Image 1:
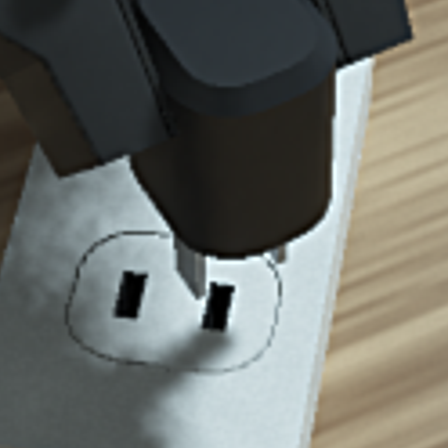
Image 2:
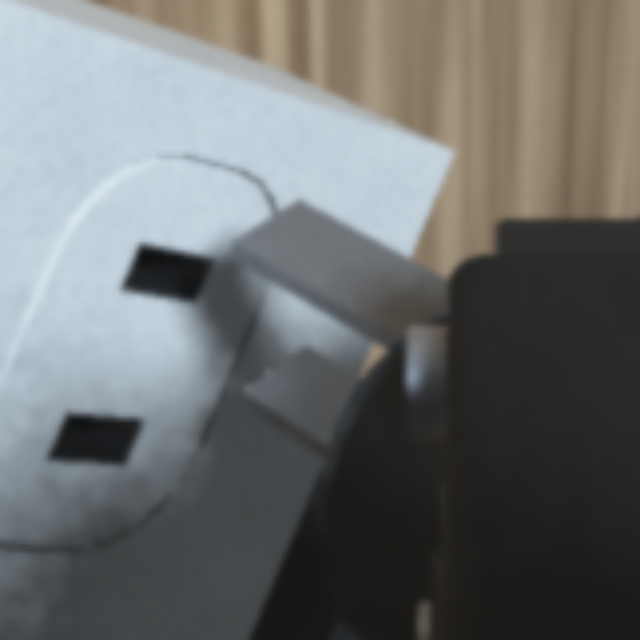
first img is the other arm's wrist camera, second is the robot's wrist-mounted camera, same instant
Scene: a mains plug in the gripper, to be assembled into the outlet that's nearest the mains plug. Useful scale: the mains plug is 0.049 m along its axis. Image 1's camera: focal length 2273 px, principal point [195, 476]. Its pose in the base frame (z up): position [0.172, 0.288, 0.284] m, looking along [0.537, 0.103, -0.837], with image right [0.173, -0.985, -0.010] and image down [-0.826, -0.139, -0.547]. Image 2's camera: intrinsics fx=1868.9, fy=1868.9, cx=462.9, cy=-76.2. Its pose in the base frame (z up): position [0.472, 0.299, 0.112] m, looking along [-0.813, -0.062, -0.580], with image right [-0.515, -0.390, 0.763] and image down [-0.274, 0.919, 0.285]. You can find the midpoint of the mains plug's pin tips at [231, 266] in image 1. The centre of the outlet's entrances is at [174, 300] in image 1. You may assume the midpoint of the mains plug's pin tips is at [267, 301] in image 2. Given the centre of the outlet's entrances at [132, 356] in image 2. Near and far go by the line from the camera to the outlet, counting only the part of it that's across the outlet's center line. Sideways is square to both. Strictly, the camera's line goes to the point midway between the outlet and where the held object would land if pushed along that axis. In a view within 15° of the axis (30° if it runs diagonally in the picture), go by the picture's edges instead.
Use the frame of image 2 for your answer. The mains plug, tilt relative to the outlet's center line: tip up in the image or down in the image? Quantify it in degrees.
1° up
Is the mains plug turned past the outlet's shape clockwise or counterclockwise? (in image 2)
counterclockwise
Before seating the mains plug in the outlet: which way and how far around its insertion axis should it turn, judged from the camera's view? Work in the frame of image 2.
clockwise 38°
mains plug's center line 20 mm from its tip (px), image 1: [229, 171]
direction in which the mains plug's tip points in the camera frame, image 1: [0.02, 0.55, 0.83]
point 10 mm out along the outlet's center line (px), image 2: [229, 417]
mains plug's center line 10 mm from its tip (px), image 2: [373, 364]
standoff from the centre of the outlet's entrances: 9.2 mm
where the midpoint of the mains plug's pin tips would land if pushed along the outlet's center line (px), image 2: [177, 249]
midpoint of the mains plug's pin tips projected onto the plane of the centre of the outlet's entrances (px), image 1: [230, 307]
